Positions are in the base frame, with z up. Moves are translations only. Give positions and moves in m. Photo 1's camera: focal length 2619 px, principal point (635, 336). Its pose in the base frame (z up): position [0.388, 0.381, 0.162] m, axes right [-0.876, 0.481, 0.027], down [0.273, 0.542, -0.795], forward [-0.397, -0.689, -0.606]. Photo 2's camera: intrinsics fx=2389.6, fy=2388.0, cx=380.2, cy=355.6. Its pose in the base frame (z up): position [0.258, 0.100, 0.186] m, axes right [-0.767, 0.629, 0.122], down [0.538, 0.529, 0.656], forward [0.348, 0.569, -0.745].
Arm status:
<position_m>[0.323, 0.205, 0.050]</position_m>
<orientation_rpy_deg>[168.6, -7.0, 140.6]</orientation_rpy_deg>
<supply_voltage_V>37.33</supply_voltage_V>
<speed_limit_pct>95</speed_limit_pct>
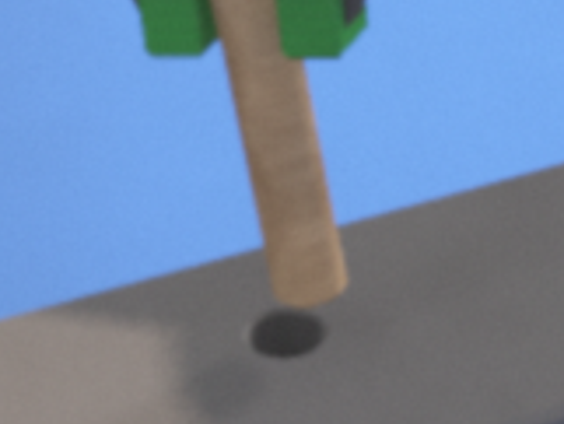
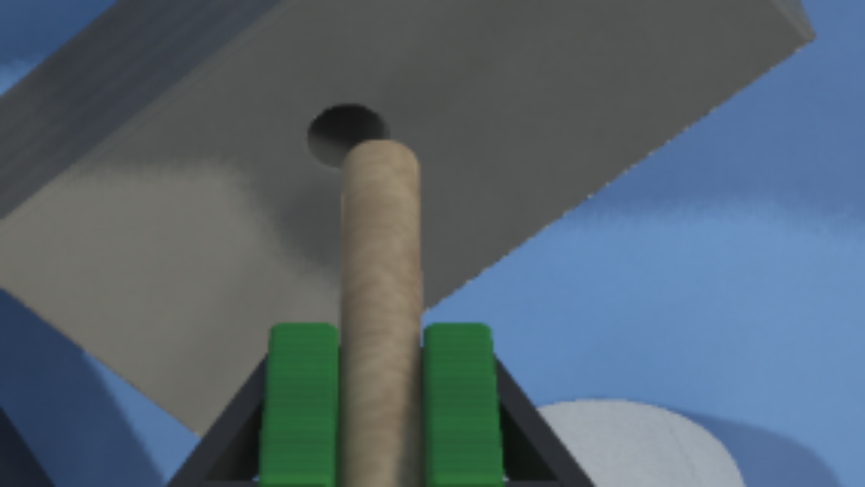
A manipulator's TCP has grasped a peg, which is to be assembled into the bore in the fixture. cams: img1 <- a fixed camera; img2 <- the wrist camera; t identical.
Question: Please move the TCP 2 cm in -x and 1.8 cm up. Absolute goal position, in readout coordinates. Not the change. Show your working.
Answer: Now at [0.323, 0.205, 0.050]
Move by [-0.020, 0.000, 0.018]
x: 0.323 - 0.020 = 0.303
y: 0.205 + 0.000 = 0.205
z: 0.050 + 0.018 = 0.068
So: [0.303, 0.205, 0.068]
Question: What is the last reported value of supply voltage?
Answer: 37.33 V
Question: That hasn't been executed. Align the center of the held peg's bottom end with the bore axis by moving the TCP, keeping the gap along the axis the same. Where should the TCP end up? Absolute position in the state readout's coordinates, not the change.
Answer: [0.325, 0.204, 0.050]
